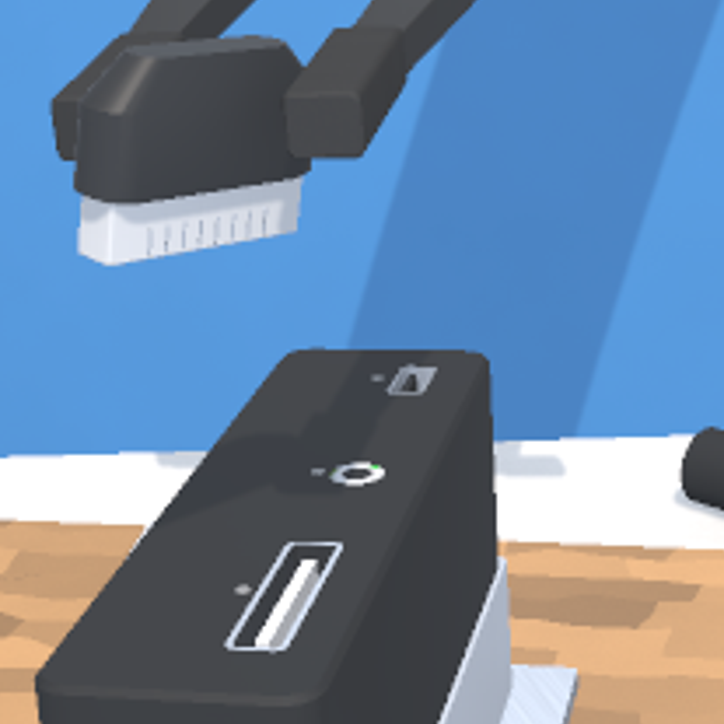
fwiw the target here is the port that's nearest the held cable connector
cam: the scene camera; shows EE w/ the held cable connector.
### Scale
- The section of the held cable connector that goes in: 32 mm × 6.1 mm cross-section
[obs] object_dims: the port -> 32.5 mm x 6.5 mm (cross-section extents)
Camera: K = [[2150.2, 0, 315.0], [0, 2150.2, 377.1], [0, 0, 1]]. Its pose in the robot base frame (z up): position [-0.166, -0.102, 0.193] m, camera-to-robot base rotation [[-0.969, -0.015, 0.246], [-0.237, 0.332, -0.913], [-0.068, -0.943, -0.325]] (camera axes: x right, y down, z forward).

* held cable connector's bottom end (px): [190, 242]
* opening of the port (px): [286, 593]
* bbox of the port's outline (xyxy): [230, 544, 337, 648]
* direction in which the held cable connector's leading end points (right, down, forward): [-0.10, 0.93, 0.35]
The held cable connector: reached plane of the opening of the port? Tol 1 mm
no
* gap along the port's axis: 50 mm
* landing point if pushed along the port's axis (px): [223, 604]
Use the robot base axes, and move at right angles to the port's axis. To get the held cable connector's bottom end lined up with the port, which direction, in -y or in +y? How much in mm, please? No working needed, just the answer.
4 mm -y
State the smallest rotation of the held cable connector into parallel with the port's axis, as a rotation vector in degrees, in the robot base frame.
[-1, 10, 0]
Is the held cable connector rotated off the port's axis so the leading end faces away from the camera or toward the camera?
away
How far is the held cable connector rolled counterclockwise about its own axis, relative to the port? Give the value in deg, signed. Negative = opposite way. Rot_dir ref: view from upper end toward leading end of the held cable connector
-32
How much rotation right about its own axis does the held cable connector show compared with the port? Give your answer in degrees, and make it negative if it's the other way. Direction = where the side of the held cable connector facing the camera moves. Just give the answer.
-32
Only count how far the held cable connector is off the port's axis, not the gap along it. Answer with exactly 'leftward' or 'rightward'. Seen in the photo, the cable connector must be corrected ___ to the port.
rightward
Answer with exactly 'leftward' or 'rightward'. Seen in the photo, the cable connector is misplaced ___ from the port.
leftward
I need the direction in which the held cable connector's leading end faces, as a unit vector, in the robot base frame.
[0.17, 0.02, -0.99]
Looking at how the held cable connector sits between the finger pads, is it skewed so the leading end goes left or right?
left
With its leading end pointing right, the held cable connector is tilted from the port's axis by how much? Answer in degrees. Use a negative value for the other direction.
-10
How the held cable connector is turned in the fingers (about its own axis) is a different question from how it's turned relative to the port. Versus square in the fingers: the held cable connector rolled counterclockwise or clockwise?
clockwise
